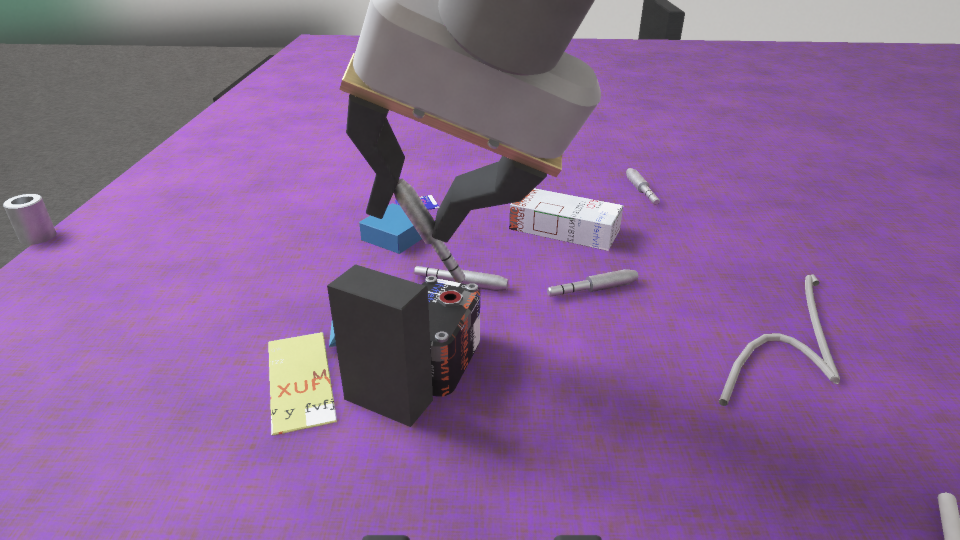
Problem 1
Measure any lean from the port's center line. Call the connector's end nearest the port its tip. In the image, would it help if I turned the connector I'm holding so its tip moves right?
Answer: No
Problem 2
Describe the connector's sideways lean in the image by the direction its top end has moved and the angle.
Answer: Left, 29°
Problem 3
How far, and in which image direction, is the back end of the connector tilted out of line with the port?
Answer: 29° to the left
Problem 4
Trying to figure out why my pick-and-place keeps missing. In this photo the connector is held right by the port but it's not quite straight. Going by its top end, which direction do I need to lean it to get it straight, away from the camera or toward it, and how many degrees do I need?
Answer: Toward the camera, 2°
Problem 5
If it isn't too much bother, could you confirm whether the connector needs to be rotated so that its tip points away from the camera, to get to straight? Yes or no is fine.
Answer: Yes
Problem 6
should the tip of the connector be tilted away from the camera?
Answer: yes
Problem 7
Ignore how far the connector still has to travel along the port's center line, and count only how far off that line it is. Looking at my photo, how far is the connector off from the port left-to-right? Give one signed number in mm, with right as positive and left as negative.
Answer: +6 mm
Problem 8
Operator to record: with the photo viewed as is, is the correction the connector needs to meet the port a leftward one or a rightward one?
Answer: Leftward
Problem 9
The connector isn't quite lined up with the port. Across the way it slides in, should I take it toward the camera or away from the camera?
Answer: toward
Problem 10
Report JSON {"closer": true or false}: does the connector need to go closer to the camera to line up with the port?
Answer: {"closer": true}
